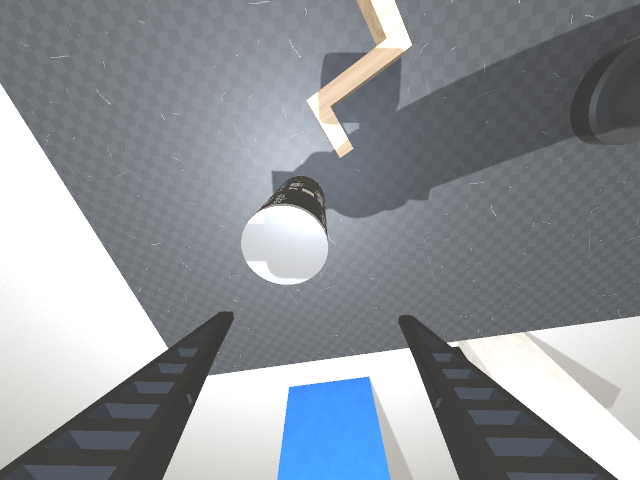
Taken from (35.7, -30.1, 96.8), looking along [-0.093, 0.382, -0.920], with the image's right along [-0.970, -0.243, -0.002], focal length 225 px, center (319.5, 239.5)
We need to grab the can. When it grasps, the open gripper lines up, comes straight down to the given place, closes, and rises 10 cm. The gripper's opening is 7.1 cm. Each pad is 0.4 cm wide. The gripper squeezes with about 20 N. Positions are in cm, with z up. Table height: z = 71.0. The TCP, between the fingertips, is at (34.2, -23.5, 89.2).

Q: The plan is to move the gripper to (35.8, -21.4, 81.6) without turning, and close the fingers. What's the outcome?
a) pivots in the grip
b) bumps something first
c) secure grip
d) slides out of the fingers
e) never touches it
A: d

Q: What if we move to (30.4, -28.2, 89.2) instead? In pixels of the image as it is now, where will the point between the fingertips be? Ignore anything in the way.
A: (446, 237)

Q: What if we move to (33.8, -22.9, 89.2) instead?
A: (322, 328)
